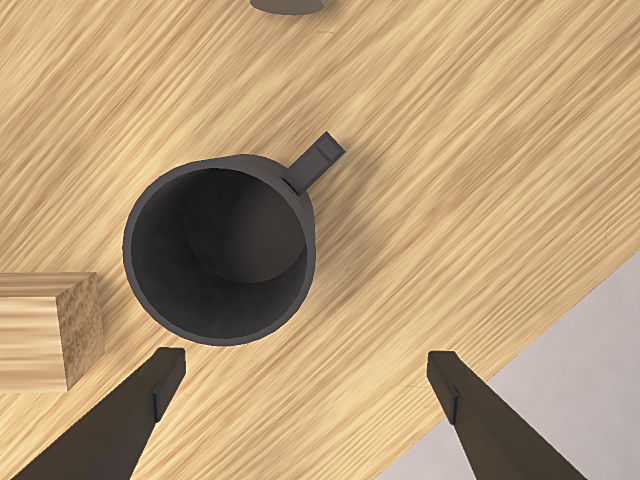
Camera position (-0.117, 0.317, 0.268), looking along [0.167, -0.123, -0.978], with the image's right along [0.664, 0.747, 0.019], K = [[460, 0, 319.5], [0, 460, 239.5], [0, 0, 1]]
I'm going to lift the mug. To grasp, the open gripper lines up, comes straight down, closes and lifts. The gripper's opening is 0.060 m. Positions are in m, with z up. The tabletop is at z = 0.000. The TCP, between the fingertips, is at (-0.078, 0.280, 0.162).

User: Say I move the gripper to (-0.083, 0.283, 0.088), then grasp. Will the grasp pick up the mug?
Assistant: No.
